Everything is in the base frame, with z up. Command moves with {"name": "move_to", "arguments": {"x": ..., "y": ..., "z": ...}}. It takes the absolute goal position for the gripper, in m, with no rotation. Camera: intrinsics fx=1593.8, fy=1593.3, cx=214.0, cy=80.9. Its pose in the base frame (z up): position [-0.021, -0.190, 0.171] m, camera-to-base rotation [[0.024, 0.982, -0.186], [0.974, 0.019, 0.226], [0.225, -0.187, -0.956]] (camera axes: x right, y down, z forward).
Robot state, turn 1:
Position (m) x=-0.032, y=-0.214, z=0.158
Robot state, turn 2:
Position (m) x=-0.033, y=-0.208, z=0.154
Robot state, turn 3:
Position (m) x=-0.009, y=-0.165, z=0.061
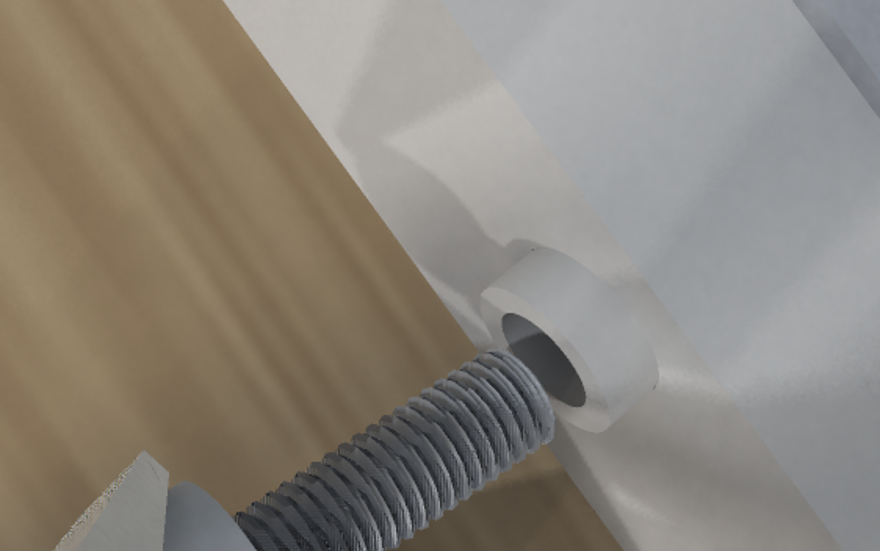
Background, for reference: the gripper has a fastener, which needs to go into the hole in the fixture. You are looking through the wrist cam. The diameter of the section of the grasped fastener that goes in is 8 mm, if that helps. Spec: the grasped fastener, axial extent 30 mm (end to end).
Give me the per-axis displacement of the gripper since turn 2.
x=0.024, y=0.043, z=-0.093

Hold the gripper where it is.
{"name": "move_to", "arguments": {"x": -0.009, "y": -0.165, "z": 0.061}}

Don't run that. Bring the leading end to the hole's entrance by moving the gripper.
{"name": "move_to", "arguments": {"x": -0.011, "y": -0.163, "z": 0.061}}
